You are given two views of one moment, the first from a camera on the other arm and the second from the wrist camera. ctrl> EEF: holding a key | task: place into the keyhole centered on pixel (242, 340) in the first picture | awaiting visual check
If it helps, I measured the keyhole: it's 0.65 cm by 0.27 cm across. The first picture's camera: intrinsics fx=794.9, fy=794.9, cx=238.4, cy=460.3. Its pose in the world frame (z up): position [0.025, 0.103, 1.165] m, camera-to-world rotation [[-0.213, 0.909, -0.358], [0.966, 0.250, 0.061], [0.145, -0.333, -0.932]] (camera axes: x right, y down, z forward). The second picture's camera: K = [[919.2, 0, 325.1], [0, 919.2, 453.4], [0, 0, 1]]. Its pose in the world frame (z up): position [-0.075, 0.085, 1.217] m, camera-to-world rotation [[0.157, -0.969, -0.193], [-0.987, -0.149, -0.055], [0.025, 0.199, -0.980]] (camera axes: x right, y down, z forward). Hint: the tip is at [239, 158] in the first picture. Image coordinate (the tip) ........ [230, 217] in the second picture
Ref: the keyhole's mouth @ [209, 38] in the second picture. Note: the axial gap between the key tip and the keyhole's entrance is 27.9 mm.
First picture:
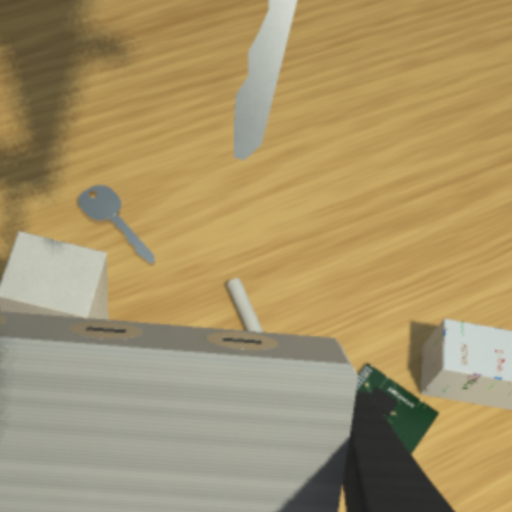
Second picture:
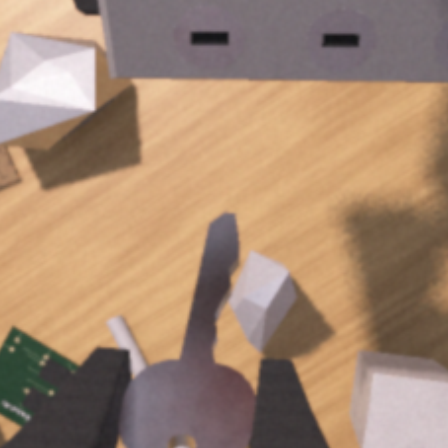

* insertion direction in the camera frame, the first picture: [-0.08, 0.93, 0.37]
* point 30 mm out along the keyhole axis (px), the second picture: [211, 162]
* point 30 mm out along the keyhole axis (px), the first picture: [258, 147]
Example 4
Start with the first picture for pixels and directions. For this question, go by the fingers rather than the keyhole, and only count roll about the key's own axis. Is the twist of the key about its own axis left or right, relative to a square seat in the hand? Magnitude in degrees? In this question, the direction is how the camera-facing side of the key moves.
0°
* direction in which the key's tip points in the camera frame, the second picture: [0.09, -0.84, 0.53]
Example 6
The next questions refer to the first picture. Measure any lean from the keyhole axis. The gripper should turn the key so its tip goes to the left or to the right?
So the tip goes to the right.
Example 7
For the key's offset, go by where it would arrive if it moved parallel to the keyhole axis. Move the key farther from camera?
No
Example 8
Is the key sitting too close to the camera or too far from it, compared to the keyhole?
Too far
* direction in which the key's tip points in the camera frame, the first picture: [-0.25, 0.89, 0.38]
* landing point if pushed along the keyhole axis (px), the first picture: [226, 322]
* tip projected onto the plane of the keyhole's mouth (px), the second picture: [226, 106]
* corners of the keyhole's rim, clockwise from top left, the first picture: [222, 337], [261, 340], [261, 344], [222, 341]
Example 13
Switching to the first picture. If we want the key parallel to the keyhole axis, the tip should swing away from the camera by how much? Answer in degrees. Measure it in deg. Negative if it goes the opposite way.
-1
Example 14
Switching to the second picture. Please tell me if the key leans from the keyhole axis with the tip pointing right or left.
right
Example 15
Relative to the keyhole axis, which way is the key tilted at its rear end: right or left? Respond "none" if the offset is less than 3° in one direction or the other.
left
